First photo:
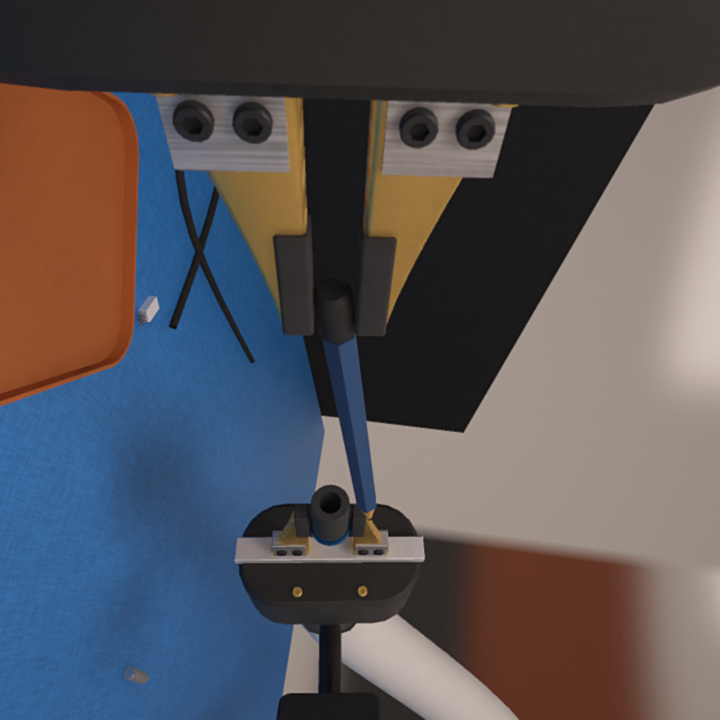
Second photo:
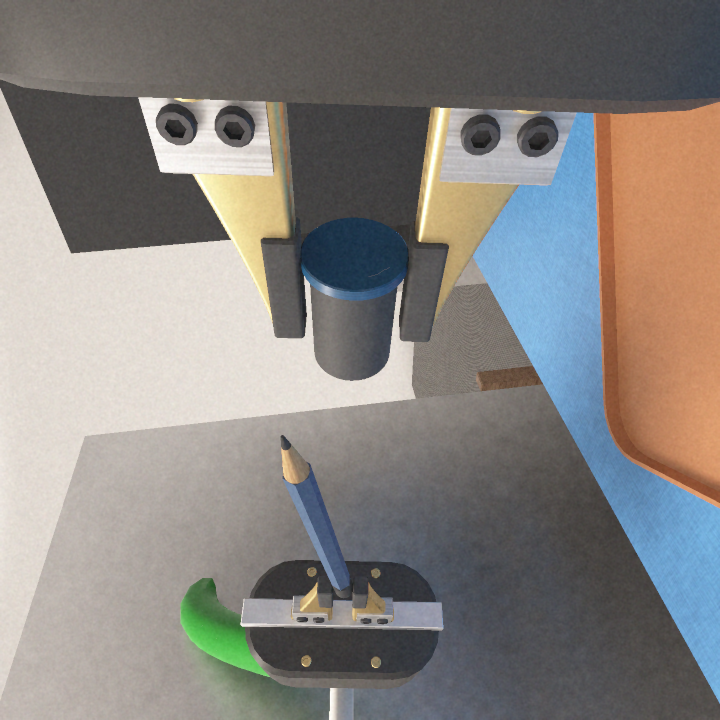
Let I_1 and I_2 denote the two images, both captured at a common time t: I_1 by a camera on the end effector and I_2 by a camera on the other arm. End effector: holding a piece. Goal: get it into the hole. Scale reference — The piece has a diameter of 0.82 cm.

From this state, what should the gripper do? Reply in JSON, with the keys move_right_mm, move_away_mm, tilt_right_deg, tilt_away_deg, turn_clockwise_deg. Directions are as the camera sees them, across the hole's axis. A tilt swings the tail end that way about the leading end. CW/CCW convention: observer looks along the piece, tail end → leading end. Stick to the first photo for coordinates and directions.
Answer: {"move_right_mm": -17.0, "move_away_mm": 11.9, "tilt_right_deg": 7, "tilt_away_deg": 0, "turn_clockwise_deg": 0}
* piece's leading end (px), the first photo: [369, 519]
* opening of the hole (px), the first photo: [330, 502]
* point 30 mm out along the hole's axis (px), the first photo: [330, 475]
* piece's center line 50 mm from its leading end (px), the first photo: [361, 468]
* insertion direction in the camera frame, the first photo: [-0.04, 0.58, 0.82]
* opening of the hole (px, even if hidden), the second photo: [352, 350]
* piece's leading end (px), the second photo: [282, 436]
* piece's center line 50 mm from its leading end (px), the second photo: [314, 515]
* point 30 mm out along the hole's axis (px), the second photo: [350, 419]
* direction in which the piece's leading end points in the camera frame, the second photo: [-0.09, -0.60, -0.80]
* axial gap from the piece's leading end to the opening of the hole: 16.4 mm
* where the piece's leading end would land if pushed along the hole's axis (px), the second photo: [275, 398]
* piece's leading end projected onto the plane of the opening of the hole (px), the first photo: [367, 532]
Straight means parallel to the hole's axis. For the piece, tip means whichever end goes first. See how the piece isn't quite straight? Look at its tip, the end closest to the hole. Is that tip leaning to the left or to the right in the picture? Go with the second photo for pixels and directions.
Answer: Left
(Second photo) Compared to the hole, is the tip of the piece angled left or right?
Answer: Left.
